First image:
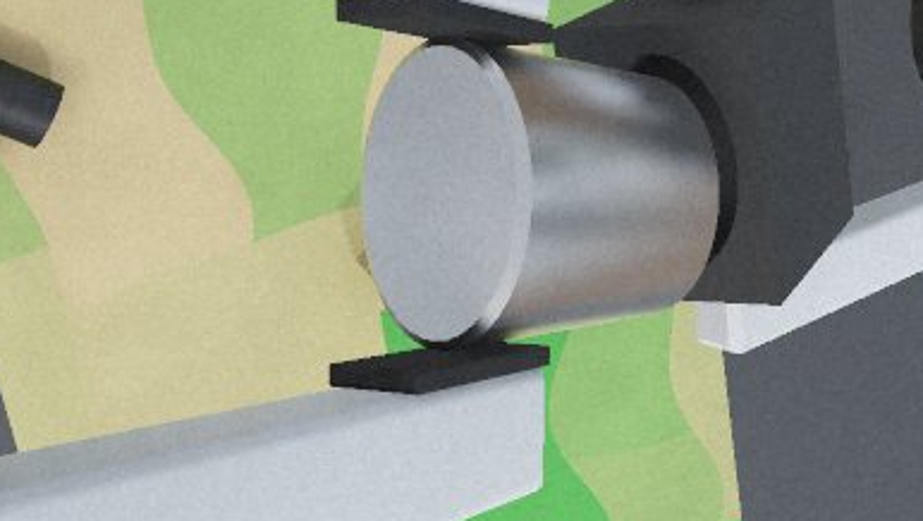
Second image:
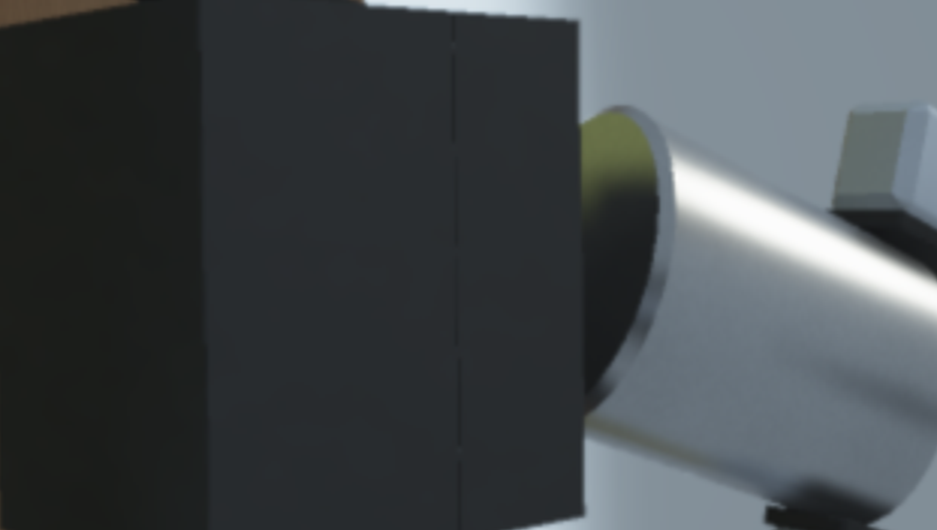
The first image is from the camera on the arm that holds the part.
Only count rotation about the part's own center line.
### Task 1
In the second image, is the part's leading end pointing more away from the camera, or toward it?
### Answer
toward

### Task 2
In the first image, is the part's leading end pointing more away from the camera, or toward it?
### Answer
away

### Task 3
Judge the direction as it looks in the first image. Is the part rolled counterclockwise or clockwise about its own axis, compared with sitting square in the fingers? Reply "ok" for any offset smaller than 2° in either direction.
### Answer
ok
